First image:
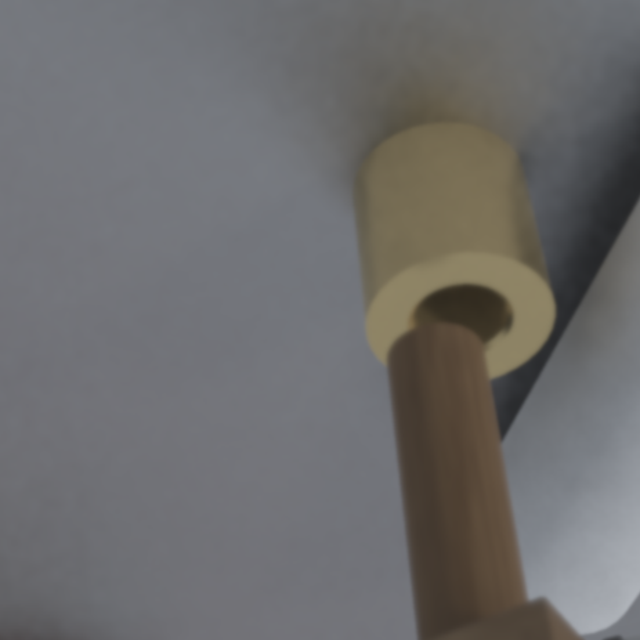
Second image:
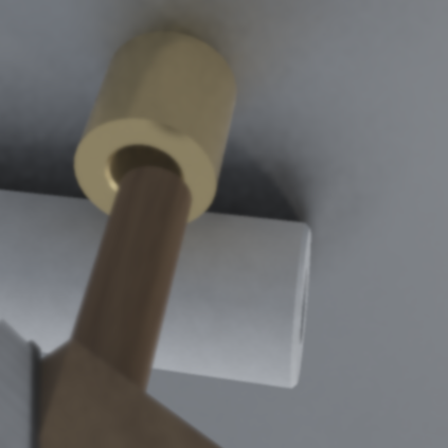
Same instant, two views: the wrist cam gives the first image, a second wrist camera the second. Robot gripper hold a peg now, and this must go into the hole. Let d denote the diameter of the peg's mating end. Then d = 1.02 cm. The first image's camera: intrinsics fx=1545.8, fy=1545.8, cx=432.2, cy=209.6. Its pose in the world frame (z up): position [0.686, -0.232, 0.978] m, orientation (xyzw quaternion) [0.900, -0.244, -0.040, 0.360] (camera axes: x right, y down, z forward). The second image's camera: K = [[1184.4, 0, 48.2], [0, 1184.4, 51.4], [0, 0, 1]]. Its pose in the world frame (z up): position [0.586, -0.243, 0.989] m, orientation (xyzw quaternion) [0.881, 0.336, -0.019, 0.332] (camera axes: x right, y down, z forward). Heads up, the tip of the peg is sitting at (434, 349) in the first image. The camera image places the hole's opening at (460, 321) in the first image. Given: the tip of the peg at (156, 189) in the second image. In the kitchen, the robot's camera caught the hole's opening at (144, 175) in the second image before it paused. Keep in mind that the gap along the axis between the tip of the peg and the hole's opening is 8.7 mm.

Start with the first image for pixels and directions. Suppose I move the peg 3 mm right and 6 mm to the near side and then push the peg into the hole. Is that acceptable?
Not yet. That move goes the wrong way. Move the peg 3 mm right and 6 mm to the far side. Then slide it straight in.
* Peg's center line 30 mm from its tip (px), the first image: (469, 594)
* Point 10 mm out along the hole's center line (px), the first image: (471, 389)
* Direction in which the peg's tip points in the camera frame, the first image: [-0.10, -0.67, 0.74]
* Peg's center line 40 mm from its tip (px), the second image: (89, 428)
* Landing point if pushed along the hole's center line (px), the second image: (167, 149)
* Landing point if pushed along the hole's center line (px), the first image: (426, 290)
